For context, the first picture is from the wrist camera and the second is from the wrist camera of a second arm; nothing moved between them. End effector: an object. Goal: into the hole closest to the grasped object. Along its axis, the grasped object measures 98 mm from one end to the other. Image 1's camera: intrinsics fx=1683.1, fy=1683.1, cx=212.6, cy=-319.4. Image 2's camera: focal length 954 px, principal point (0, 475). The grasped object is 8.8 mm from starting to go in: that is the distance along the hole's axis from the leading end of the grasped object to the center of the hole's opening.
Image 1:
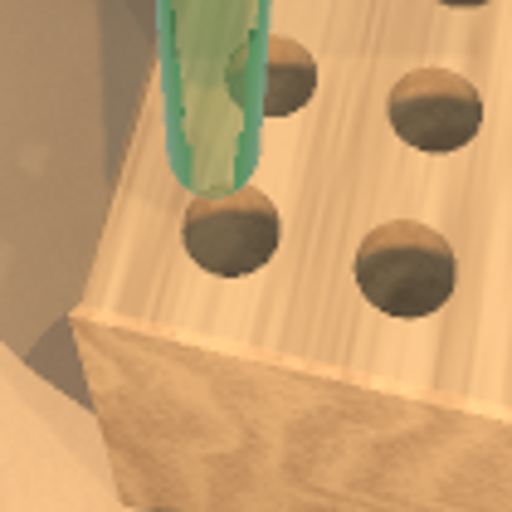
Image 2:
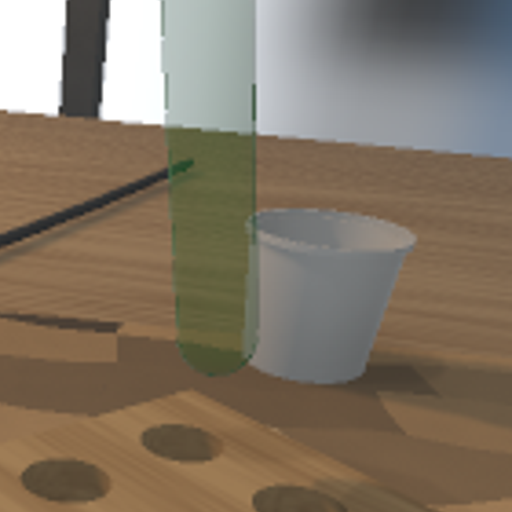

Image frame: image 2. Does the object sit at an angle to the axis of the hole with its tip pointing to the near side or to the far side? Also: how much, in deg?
Near side, 2.1°

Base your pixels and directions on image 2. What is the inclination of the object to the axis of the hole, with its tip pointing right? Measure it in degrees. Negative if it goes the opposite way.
10.3

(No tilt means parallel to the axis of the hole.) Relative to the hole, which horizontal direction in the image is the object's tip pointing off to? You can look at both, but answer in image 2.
Right

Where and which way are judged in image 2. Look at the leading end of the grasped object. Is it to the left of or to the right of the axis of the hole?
Right

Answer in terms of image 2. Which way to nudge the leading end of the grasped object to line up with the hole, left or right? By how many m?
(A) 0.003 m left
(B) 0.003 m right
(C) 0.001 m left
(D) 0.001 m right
A
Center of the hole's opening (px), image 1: (231, 228)
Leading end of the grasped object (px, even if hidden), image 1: (213, 162)
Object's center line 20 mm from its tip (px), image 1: (213, 90)
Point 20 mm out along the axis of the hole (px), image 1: (222, 128)
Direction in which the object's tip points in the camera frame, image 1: [0.00, 0.54, 0.84]
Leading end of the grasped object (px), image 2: (218, 373)
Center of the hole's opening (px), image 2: (182, 442)
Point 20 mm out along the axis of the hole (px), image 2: (208, 270)
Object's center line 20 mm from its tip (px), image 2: (212, 183)
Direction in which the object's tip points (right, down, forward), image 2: [0.12, 0.90, 0.41]
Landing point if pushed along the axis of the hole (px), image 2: (206, 446)
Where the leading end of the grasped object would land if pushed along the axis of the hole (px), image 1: (217, 205)
